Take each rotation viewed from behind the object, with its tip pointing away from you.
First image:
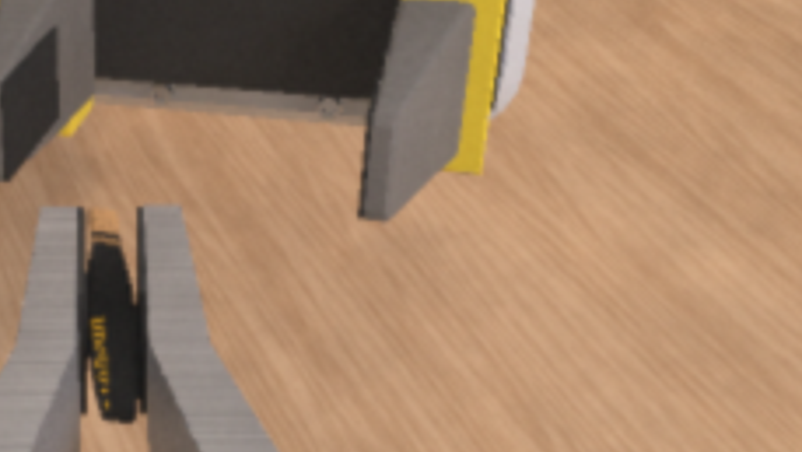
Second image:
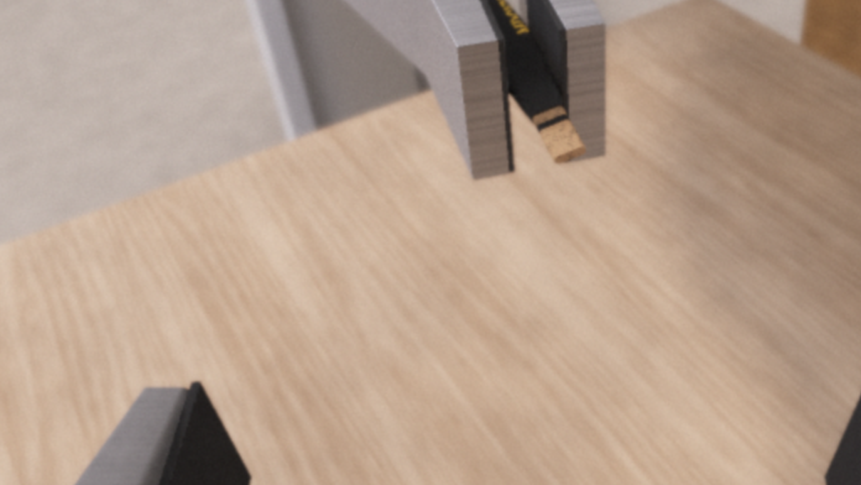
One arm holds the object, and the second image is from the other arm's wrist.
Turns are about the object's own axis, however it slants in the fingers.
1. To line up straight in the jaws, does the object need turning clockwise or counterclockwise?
Counterclockwise
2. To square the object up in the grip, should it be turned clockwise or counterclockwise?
Counterclockwise
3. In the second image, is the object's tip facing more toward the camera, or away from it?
Toward
